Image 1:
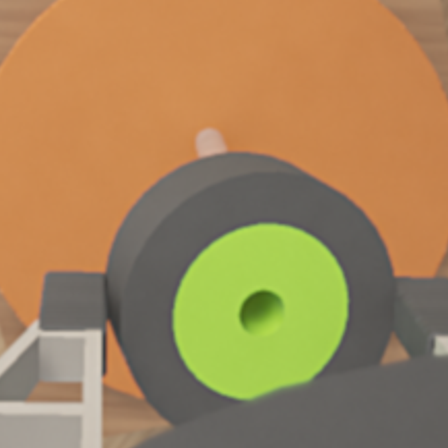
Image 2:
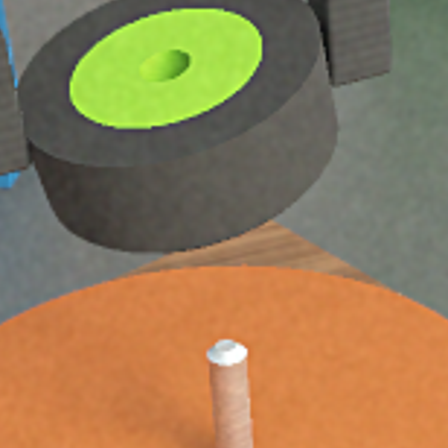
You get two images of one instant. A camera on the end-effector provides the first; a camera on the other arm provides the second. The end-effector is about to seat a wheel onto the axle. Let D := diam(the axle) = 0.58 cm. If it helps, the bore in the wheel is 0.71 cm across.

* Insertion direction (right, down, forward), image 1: [0.05, -0.23, 0.97]
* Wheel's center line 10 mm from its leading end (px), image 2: (173,94)
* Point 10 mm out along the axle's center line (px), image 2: (220,286)
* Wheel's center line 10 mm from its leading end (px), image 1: (251,301)
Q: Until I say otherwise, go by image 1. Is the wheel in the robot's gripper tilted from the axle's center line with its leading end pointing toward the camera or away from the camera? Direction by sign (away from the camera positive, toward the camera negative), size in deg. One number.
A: 2
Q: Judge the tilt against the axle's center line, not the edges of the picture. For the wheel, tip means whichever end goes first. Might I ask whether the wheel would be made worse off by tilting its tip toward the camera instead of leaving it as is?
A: No
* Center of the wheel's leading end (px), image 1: (230,278)
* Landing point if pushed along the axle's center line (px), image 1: (215,217)
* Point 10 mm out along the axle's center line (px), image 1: (224,193)
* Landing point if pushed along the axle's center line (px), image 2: (207,317)
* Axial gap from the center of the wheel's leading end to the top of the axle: 26 mm
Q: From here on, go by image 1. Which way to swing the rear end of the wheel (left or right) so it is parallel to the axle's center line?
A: Left
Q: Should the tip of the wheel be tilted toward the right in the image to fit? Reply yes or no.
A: yes
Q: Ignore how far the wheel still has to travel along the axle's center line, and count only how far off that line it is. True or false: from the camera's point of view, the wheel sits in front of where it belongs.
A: False
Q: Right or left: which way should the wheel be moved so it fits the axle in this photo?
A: right
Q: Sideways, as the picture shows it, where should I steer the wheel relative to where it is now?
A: Further right
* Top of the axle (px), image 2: (225,345)
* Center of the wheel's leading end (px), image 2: (192,157)
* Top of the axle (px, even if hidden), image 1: (219,175)
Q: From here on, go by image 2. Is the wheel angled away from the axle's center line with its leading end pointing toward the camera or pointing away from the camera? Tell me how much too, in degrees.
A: Away, 9°
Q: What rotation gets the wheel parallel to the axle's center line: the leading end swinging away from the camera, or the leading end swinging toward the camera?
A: Toward
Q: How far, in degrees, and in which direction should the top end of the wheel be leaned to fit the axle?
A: 10° to the right
